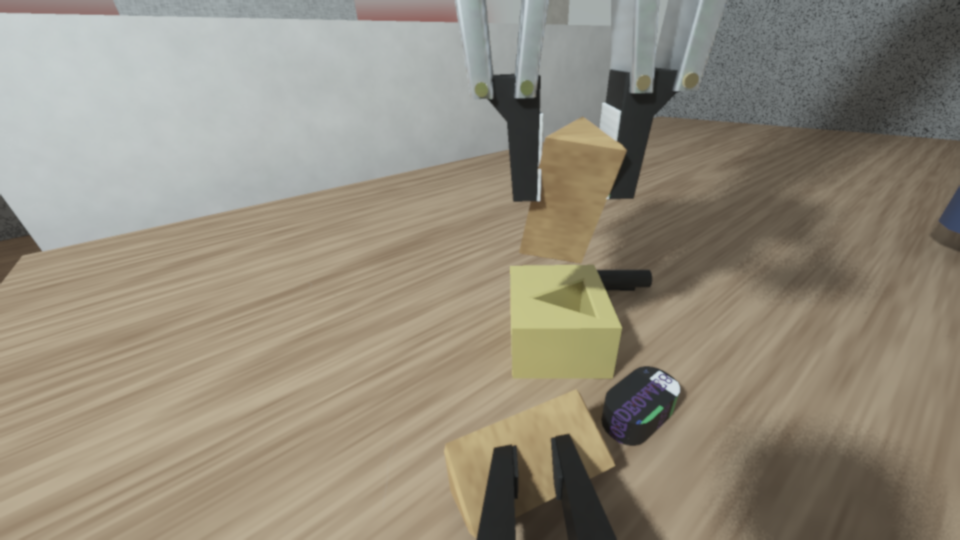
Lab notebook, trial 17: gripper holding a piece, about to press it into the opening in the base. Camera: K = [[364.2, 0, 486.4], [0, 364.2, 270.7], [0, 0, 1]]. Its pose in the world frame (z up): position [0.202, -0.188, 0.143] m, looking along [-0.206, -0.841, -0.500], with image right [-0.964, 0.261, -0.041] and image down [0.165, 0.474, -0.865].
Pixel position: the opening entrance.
x=570, y=296
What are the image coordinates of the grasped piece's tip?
x=549, y=248
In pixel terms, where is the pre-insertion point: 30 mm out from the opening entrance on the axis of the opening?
x=574, y=245
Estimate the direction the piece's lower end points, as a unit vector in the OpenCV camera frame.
[-0.11, 0.71, 0.69]
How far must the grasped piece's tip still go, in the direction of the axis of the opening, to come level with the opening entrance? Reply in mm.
31.7 mm
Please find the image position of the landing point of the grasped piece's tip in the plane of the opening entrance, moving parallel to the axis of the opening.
x=546, y=303
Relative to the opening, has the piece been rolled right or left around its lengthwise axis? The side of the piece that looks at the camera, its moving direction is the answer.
right
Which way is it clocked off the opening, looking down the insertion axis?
Counterclockwise
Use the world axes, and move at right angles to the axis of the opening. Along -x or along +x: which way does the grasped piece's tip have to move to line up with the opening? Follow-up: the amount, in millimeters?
-x, 14.1 mm
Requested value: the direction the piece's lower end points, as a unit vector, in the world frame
[0.08, -0.27, -0.96]
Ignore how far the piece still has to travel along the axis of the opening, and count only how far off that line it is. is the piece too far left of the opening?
yes
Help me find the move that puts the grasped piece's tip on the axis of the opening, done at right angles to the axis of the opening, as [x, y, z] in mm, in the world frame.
[-14.1, -1.7, 0.0]
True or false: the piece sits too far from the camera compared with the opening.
False
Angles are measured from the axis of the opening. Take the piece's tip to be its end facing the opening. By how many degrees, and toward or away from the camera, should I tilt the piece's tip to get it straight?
12 degrees, toward the camera.
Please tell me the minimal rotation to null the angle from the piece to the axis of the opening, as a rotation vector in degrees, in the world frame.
[16, 5, 0]
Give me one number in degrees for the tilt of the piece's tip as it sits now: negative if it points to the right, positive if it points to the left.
+11°
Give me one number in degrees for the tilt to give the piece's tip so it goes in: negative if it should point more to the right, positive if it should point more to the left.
-11°
